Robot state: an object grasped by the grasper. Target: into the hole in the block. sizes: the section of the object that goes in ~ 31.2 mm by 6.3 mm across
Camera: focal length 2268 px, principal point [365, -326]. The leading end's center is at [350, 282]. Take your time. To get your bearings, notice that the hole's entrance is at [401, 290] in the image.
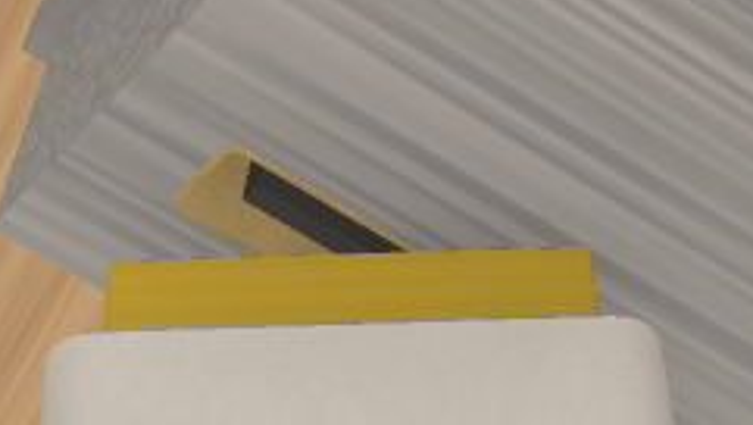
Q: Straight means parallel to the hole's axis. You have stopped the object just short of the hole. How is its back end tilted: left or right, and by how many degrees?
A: Right, 9.8°
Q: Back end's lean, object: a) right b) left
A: a
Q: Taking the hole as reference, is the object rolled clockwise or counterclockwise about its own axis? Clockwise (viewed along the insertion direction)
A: counterclockwise
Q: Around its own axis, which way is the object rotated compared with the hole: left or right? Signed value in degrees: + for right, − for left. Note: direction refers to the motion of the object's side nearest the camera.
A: -34.8
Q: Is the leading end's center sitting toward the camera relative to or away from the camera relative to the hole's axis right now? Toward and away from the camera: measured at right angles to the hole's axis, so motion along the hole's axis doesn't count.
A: toward
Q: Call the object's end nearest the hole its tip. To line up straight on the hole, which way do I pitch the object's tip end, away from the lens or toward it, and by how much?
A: Away from the lens, 2.2°
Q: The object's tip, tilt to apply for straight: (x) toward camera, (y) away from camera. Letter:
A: y
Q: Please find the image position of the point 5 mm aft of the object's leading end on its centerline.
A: [352, 346]
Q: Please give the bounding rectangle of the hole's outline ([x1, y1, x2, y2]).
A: [177, 148, 619, 422]
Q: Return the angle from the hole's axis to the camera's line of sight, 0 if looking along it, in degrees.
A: 49.4°
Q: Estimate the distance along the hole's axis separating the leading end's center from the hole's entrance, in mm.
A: 3 mm
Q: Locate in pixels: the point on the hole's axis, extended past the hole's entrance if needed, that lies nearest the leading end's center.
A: [396, 323]
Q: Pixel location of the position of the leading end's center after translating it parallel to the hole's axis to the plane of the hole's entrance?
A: [355, 248]
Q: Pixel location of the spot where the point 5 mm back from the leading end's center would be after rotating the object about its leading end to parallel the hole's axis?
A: [339, 343]
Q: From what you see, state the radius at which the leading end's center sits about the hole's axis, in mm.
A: 5 mm
